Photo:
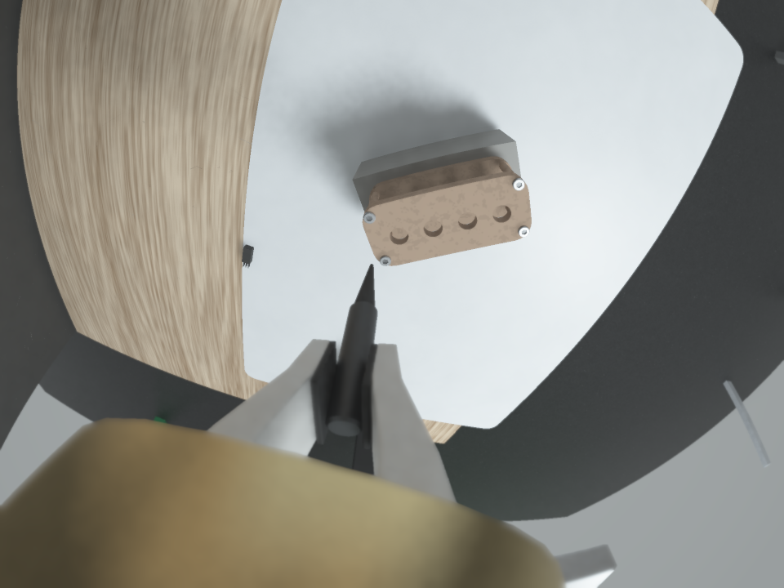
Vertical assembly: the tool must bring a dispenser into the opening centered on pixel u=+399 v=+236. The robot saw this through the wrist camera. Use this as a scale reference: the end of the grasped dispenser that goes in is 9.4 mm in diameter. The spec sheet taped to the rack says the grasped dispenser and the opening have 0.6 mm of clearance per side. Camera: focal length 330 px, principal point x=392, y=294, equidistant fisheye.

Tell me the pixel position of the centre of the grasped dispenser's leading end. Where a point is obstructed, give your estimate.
x=371, y=265
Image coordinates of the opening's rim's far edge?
x=397, y=244
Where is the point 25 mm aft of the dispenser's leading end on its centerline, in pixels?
x=365, y=299
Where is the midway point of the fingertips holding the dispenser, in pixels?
x=354, y=371
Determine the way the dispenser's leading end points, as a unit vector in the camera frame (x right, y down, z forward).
[0.05, -0.62, 0.78]
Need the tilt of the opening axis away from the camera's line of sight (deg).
29
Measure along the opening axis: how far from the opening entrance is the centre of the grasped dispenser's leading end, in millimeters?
32.1 mm
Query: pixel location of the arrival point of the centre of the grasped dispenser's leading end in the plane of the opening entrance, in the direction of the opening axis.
x=377, y=233
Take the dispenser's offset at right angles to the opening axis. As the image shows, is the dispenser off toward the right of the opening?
No
